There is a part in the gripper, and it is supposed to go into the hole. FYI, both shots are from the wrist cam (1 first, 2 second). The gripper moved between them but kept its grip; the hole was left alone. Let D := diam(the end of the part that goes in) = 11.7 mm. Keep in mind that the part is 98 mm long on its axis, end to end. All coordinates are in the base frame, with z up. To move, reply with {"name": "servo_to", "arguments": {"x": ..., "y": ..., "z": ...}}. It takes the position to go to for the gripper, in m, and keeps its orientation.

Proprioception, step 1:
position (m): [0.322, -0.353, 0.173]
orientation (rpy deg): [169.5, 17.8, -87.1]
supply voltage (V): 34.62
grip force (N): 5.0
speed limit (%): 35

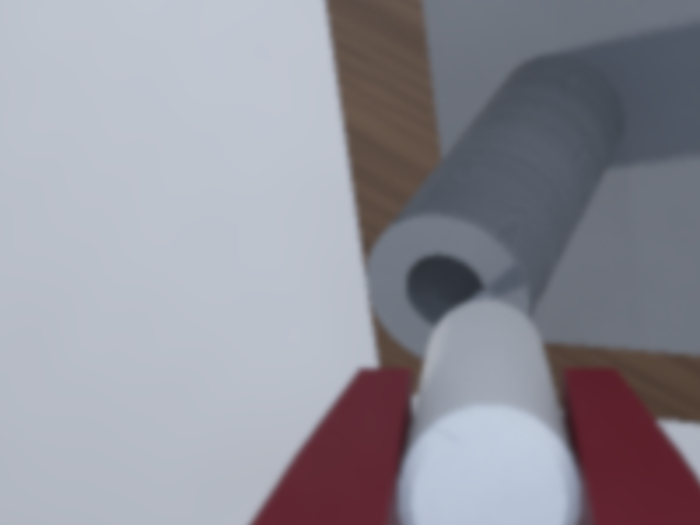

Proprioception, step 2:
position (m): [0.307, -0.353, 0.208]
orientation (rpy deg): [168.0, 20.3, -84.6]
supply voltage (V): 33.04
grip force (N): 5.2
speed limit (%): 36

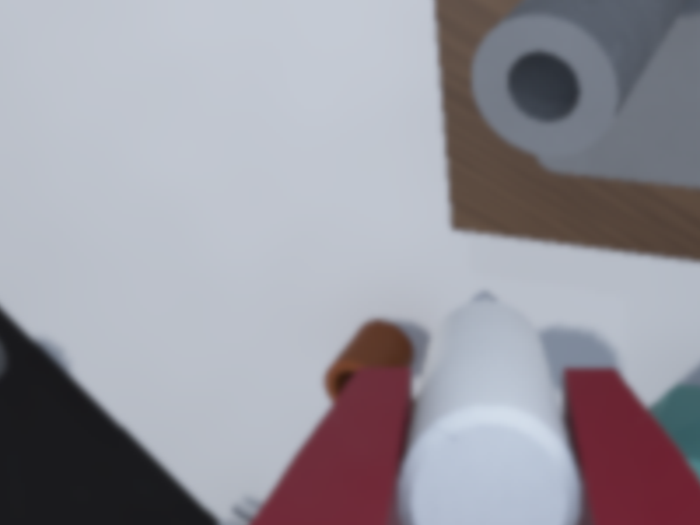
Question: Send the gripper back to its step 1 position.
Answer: {"name": "servo_to", "arguments": {"x": 0.322, "y": -0.353, "z": 0.173}}
